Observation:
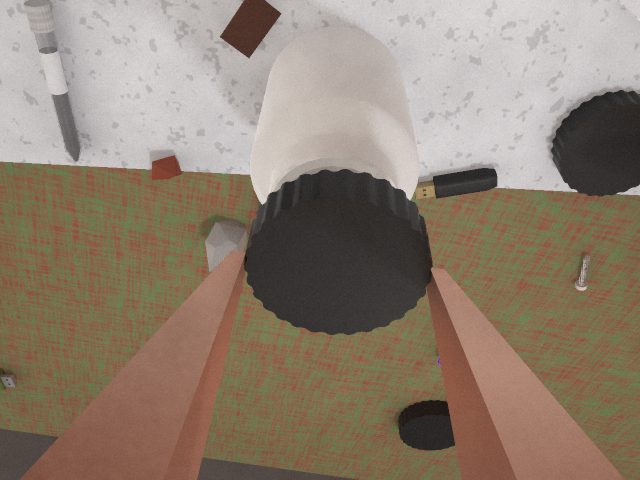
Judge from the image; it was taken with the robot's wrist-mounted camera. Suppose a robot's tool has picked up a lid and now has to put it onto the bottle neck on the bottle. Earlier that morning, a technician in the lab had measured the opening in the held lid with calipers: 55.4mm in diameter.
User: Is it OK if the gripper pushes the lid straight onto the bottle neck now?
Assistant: Not yet. Move the lid 2 mm to the left and 14 mm further from the camera. Then slide it straight on.

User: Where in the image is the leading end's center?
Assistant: [338, 243]

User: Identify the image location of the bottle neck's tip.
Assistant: [333, 212]

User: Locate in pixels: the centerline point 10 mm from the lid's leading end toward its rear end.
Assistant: [337, 263]

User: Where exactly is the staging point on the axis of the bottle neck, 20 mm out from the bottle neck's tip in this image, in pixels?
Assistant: [333, 245]

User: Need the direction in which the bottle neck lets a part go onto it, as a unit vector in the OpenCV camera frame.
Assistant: [0.03, -0.65, 0.76]

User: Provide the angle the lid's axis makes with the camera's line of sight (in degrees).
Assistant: 40°

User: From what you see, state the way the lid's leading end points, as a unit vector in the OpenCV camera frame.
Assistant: [0.04, -0.64, 0.77]

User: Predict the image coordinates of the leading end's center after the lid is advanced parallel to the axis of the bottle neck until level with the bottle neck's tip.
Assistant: [338, 183]
